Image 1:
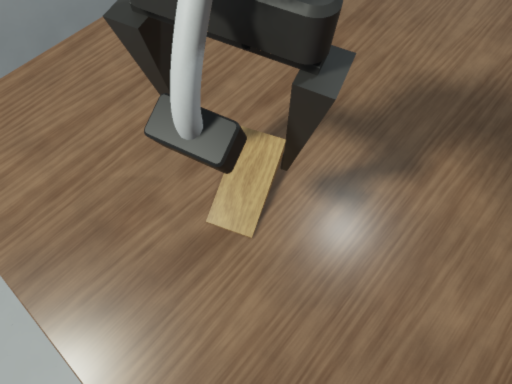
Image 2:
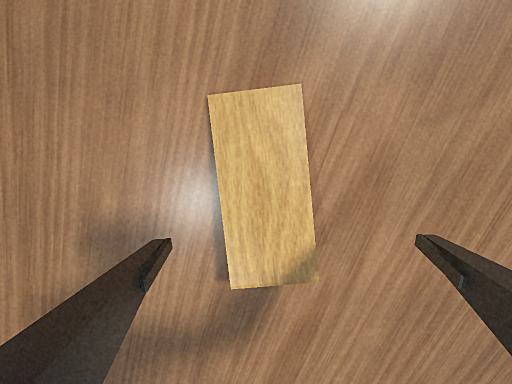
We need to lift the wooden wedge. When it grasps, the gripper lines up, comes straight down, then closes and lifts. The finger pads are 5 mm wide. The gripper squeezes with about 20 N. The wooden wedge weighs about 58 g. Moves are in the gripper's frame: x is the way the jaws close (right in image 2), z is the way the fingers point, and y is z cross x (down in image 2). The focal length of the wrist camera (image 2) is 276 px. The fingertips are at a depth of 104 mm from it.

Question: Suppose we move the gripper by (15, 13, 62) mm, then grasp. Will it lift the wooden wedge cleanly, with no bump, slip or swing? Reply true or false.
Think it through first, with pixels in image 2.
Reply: Open fingertips: (230, 209) and (382, 206)
Their height above the table: 13 mm
Way in: a finger hits the wooden wedge at (228, 217).
Answer: false
